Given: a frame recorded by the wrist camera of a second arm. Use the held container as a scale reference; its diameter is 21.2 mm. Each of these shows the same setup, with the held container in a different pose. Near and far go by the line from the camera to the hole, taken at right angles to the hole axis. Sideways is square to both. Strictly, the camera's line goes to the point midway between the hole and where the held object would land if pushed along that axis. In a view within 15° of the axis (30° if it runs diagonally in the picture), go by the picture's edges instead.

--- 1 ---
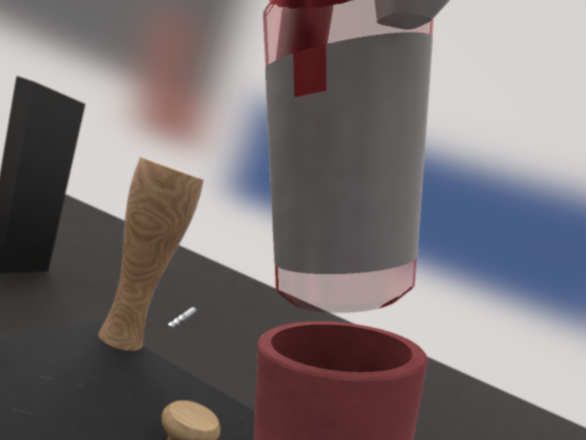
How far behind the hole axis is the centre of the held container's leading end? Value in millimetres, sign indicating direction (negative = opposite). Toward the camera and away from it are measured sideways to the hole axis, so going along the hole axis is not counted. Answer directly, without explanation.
0.3

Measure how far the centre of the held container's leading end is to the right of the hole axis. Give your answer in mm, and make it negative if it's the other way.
-0.3

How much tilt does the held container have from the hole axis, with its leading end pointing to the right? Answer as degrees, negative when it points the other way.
5
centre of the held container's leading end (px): (342, 295)
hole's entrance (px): (338, 344)
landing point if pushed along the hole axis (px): (336, 344)

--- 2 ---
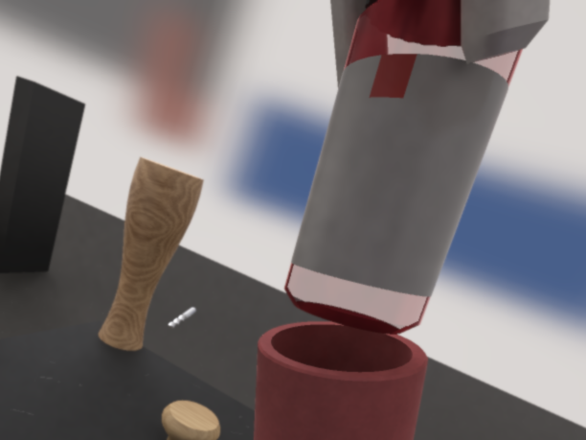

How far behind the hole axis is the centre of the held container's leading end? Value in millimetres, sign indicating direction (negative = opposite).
-2.0

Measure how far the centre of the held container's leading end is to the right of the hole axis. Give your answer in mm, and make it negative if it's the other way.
0.6

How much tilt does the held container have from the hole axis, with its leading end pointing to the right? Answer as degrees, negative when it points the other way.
-11
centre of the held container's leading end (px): (345, 316)
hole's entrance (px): (338, 344)
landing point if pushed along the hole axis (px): (341, 349)

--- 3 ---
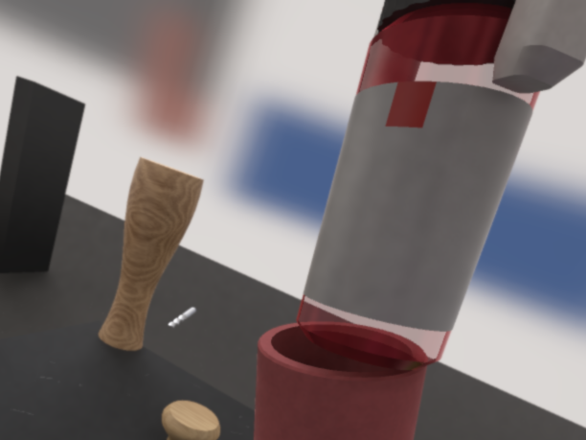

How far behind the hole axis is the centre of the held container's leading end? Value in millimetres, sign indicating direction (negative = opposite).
-5.8

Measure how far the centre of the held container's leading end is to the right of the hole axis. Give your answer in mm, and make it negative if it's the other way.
3.5

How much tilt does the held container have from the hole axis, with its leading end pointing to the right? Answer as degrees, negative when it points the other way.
-9
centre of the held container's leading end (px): (361, 348)
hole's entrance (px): (338, 344)
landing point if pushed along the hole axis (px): (360, 359)

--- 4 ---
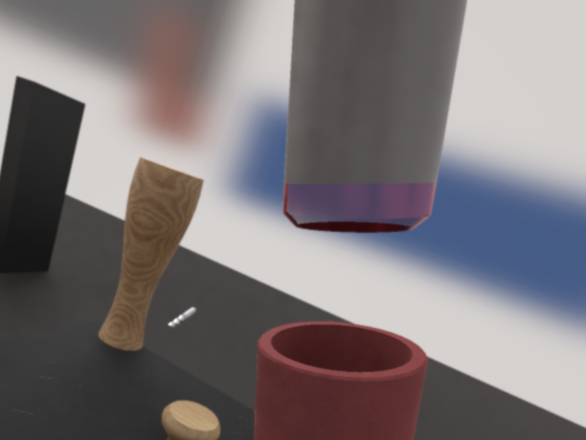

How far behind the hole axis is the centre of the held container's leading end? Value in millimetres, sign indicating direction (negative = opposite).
0.0

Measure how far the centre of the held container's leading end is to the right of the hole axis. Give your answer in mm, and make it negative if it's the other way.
0.0

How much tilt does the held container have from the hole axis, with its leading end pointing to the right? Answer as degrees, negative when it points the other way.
0
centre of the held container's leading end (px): (351, 226)
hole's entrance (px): (338, 344)
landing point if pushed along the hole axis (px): (338, 344)

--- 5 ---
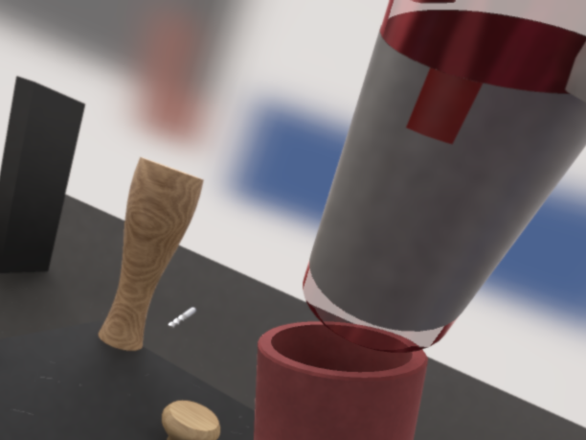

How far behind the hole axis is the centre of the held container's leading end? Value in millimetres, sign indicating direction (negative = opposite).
-5.1

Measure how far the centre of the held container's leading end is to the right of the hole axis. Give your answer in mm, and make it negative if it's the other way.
4.0

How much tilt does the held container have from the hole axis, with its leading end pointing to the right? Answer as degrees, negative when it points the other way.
-13
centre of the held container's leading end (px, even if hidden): (370, 305)
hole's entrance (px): (338, 344)
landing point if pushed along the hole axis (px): (363, 358)

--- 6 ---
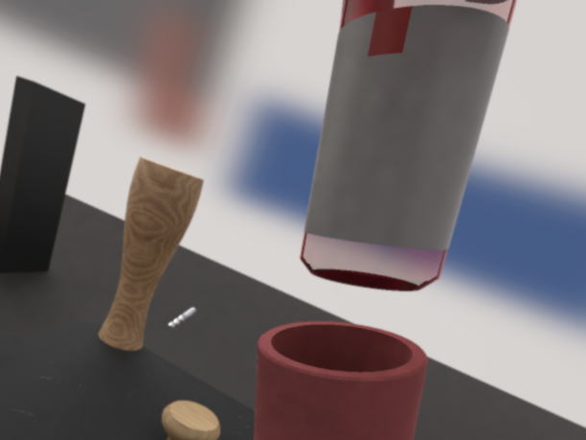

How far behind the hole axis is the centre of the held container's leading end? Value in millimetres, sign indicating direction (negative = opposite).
1.7

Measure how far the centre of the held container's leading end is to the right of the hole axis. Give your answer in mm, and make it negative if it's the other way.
2.7

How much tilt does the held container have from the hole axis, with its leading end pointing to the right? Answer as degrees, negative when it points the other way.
-5
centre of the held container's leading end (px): (363, 278)
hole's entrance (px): (338, 344)
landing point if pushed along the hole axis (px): (355, 343)

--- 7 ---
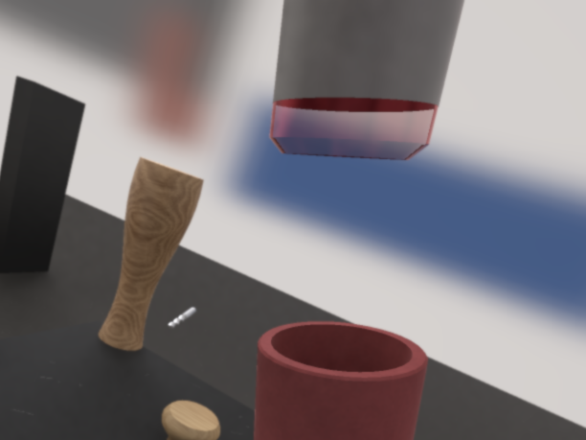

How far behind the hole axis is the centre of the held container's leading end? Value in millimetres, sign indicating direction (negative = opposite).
-3.3

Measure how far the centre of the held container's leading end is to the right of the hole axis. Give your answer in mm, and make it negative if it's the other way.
-2.2

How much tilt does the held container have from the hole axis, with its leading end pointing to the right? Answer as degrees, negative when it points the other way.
-4
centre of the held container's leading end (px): (343, 156)
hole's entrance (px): (338, 344)
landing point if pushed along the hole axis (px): (323, 350)
